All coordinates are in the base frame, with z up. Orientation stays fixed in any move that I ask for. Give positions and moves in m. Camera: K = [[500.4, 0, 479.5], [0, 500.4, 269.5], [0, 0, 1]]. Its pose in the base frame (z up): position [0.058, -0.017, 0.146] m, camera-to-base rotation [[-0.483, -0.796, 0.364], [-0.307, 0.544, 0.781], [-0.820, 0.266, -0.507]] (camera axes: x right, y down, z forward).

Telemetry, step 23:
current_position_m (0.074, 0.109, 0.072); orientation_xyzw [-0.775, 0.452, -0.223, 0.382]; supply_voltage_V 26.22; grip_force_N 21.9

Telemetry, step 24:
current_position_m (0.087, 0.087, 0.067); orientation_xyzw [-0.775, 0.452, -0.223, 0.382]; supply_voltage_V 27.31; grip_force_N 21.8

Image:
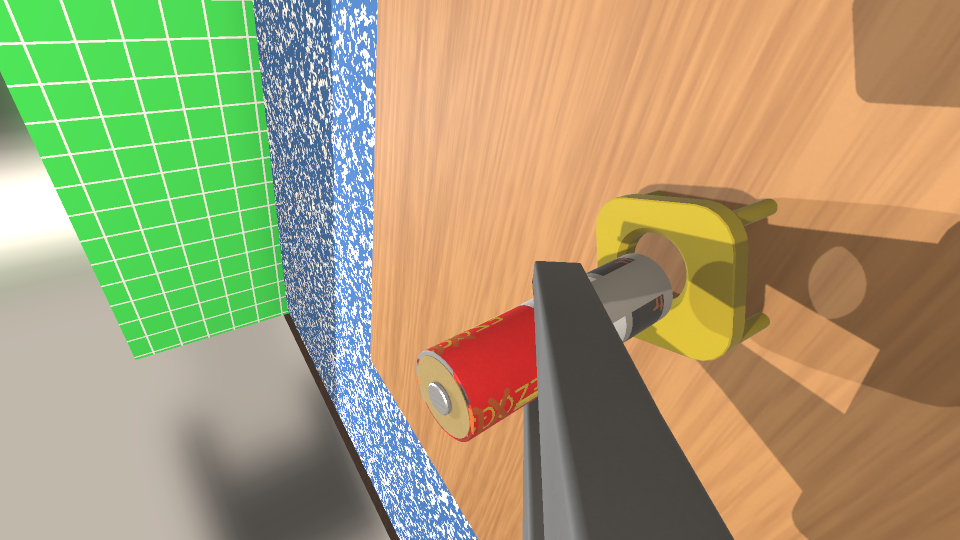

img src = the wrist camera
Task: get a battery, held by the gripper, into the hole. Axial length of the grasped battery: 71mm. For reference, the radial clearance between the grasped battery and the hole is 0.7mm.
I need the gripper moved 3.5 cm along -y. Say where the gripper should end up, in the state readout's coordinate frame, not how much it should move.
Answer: (0.087, 0.052, 0.067)
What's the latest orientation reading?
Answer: [-0.775, 0.452, -0.223, 0.382]
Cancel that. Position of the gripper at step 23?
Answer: (0.074, 0.109, 0.072)
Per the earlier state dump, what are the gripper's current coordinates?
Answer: (0.087, 0.087, 0.067)
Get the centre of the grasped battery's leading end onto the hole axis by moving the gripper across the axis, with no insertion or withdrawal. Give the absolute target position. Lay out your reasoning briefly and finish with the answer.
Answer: Now at (0.087, 0.087, 0.067)
Move by (0.004, 0.002, 0.000)
x: 0.087 + 0.004 = 0.091
y: 0.087 + 0.002 = 0.089
z: 0.067 + 0.000 = 0.067
Answer: (0.091, 0.089, 0.067)
